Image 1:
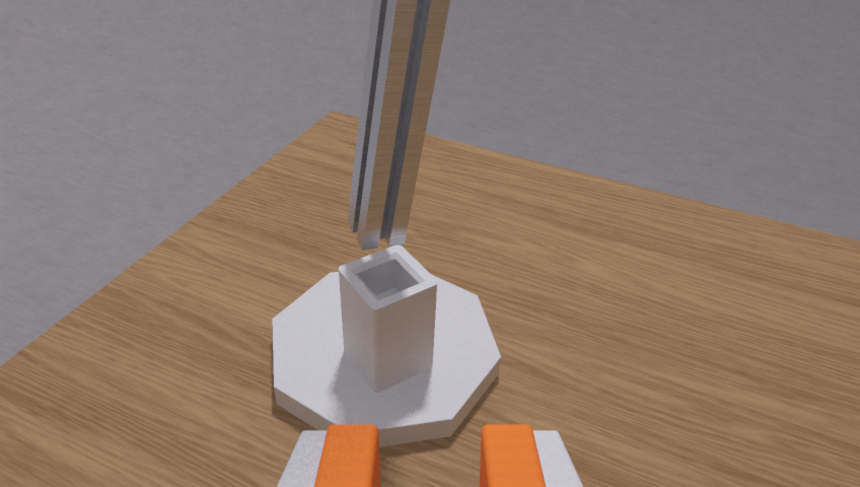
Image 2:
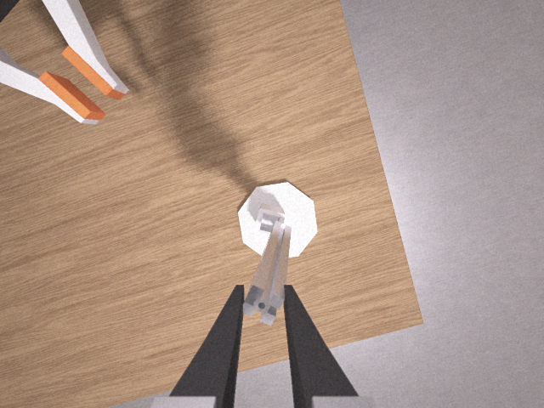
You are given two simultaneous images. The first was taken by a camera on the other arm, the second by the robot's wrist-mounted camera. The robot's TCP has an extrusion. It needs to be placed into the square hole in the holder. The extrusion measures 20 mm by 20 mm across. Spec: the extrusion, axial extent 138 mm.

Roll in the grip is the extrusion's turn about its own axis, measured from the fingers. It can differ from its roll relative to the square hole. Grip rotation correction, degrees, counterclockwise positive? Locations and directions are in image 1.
+22°
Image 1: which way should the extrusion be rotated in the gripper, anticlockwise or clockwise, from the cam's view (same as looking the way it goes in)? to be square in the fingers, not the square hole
anticlockwise
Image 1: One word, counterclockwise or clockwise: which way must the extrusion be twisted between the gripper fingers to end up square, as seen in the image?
counterclockwise
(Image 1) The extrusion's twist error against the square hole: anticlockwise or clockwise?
The twist error is clockwise.
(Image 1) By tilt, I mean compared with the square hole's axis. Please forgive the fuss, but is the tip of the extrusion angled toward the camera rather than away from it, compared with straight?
No
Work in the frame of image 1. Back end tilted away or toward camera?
toward
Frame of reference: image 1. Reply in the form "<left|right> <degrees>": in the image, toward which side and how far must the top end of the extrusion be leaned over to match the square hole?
left 8
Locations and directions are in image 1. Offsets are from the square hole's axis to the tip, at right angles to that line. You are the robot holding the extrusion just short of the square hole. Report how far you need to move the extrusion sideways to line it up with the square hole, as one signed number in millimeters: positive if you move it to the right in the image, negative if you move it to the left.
+5.1 mm
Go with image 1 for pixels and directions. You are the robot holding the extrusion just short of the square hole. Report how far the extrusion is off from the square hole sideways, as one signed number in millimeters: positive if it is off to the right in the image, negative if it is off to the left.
-5.1 mm
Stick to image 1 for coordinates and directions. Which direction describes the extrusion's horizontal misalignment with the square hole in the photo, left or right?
Left
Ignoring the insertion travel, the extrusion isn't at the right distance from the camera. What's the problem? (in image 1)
It's too far from the camera.
